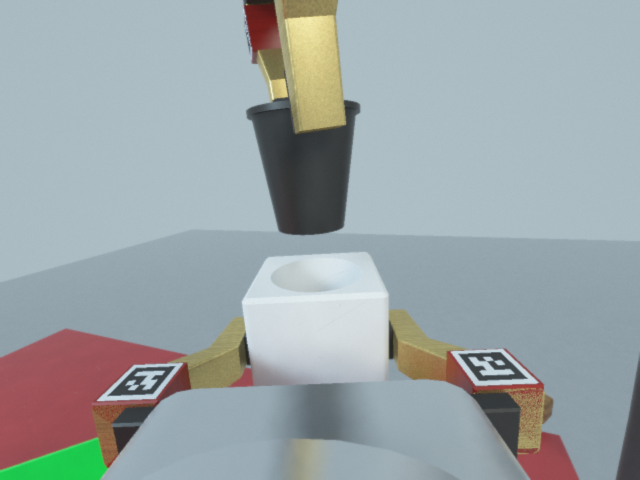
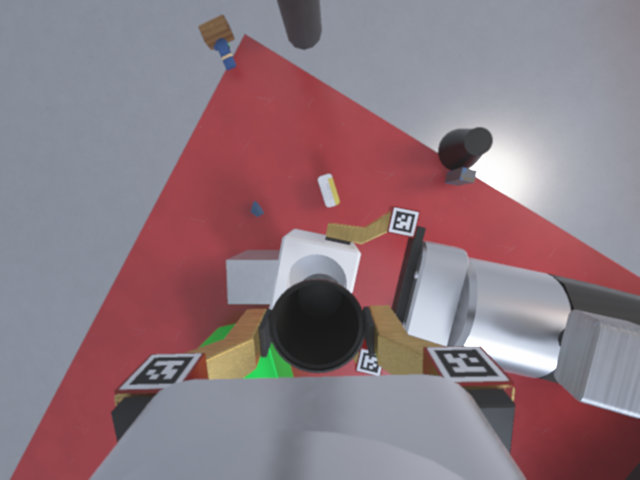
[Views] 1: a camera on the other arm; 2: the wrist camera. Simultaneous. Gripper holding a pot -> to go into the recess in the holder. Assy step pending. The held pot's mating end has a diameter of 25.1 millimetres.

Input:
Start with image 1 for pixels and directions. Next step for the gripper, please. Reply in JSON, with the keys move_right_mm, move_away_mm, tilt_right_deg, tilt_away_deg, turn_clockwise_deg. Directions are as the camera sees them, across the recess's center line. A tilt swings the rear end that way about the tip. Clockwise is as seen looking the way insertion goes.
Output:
{"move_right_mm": 0.8, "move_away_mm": 2.7, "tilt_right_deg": 0, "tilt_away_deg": 0, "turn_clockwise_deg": 0}
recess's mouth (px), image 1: (316, 272)
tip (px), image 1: (311, 226)
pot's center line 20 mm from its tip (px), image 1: (307, 173)
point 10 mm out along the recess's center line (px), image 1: (314, 249)
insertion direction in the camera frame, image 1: [0.06, 0.96, 0.26]
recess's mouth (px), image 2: (316, 284)
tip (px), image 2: (319, 296)
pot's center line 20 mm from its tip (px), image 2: (318, 309)
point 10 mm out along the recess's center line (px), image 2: (315, 289)
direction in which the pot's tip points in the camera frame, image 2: [0.02, -0.11, 0.99]
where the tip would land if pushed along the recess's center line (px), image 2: (320, 286)
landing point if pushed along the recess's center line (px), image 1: (314, 275)

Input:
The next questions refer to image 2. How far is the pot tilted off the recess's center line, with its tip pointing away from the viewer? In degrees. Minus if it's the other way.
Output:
0

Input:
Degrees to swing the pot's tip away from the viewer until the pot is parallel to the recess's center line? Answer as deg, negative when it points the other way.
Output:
0
